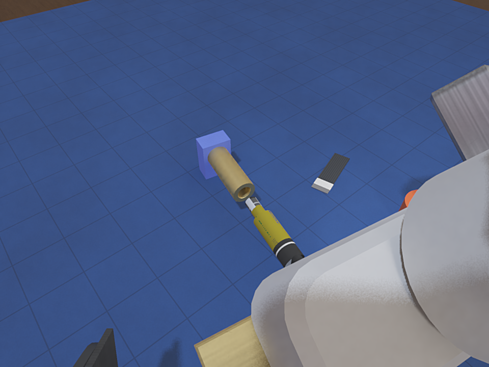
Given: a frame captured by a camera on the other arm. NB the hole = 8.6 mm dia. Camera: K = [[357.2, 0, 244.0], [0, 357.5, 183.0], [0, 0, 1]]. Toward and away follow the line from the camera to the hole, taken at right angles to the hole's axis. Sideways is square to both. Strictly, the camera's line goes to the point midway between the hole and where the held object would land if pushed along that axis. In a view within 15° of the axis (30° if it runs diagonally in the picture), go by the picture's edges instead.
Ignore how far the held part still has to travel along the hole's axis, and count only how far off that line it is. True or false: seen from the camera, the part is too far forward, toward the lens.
False
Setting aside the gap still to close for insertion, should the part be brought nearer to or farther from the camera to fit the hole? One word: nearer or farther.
nearer
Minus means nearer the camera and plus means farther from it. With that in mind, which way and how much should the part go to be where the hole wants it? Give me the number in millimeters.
-4 mm
